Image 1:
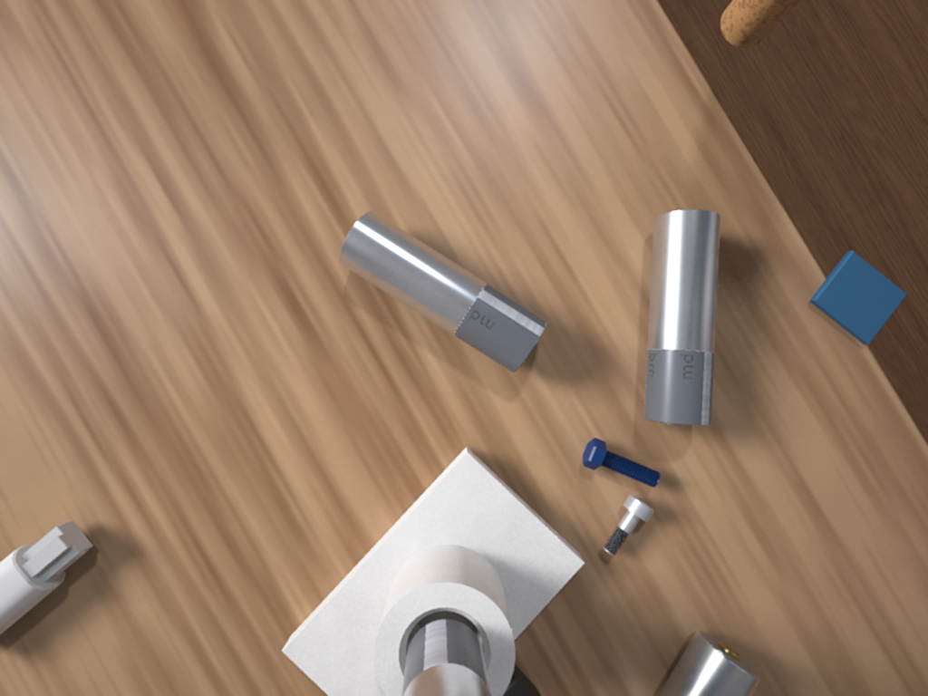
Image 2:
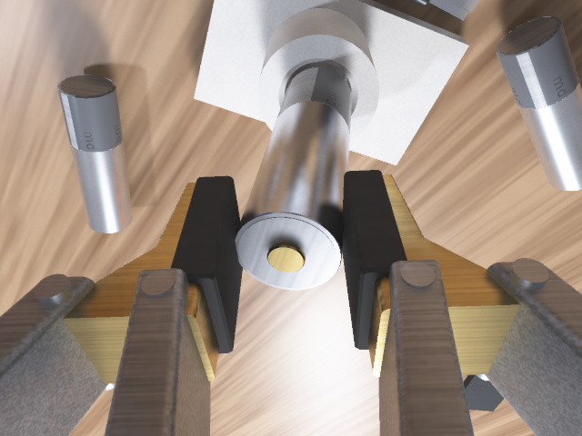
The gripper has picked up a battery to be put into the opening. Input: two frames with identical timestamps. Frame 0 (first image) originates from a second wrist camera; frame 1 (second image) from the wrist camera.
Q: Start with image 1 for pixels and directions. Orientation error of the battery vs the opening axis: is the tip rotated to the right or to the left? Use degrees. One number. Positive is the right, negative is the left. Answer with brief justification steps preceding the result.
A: Tip at (445, 659)
10 mm back along its center line: (445, 679)
If it were straight, that would be at (444, 683)
The difference has a component of 1.4 px to the right
At about 3.99 px/mm, that's 1.4 / 3.99 = 0.4 mm
Its back end leans asin(0.4 / 10) = 2° that way, so its tip points to the left
Final answer: -2
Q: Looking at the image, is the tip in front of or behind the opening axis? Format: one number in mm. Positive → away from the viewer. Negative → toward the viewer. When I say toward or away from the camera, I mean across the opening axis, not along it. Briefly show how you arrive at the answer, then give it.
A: Image 1: tip at (445, 659), opening at (444, 654)
Image 2: tip at (318, 99), opening at (317, 97)
Let g be the gap along the axis, d the offset away from image 1's camera, and s the offset to the right in image 1
s ≈ 0.2 mm
In image 1 it looks 1.2 mm out along the axis: 0.5 g + 0.87 d = 1.2
In image 2 it looks 0.6 mm out along the axis: 0.41 g - 0.28 d - 0.87 s = 0.6
Solving: g = 2.0 mm, d = 0.2 mm
Final answer: 0.2
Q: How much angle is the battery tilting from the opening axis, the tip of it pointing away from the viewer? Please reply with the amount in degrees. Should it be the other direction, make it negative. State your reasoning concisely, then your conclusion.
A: If it were straight, the battery would be seen about 30° from end-on
It's seen about 25° from end-on
Its back end leans 30 - 25 = 5° toward the viewer, so its tip points away from the viewer
Final answer: 5
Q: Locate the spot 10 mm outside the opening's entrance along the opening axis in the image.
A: (443, 677)
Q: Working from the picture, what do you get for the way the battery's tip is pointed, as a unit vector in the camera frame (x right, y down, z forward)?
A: [-0.05, 0.13, 0.99]
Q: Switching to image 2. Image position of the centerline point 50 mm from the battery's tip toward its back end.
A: (299, 193)
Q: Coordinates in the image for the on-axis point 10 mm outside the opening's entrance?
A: (318, 111)
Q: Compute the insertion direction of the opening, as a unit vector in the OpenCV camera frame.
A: [0.04, -0.64, 0.77]
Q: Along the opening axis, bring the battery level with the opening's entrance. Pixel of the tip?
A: (318, 97)
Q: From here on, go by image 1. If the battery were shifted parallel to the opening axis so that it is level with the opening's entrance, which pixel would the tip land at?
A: (445, 655)
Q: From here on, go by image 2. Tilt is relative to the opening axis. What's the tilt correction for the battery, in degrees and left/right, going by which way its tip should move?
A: 6° left
